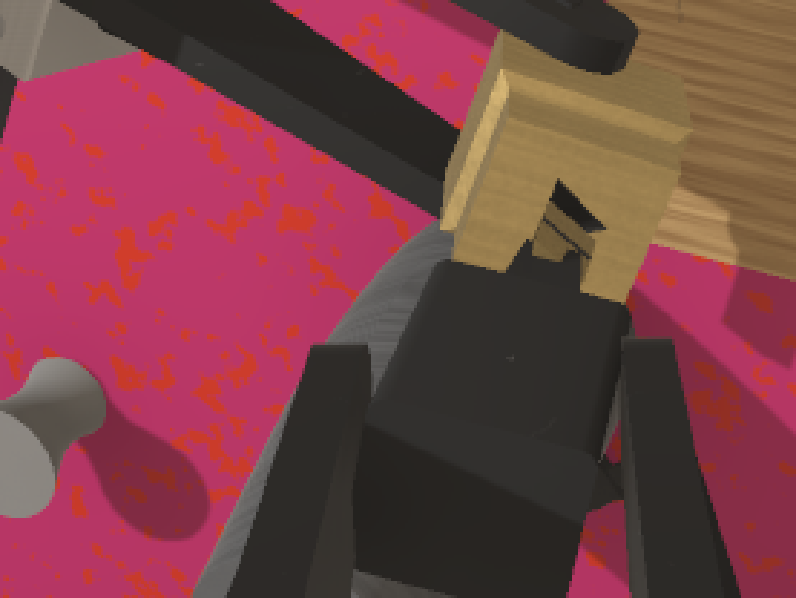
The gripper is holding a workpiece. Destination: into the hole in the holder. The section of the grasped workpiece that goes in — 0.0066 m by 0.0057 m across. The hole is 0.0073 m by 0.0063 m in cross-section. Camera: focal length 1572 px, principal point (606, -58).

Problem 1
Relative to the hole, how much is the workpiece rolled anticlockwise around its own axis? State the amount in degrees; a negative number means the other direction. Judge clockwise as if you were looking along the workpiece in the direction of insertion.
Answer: 9
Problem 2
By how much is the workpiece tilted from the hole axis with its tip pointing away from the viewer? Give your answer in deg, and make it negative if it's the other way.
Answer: 1
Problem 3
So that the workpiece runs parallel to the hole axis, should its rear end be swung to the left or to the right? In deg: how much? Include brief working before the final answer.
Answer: Tip at (561, 230)
30 mm back along its center line: (503, 400)
If it were straight, that would be at (565, 408)
The difference has a component of 61.5 px to the left
At about 11.47 px/mm, that's 61.5 / 11.47 = 5.4 mm
Its rear end leans asin(5.4 / 30) = 10° that way, so its tip points to the right
Final answer: right, 10°
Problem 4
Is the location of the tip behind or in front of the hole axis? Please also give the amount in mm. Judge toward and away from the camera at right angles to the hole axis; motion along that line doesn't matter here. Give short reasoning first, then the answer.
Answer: Tip at (561, 230), hole at (565, 216)
Gap along the axis ≈ 5.6 mm
Pushed straight in, it lands at (560, 204)
Its miss has a component of 13.0 px toward the viewer
Scale that way ≈ 8.1 px/mm
Offset = 13.0 / 8.1 = 1.6 mm
Final answer: in front, 1.6 mm
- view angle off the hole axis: 30°
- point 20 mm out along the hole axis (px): (569, 321)
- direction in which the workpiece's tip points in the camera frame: [0.14, -0.32, 0.94]
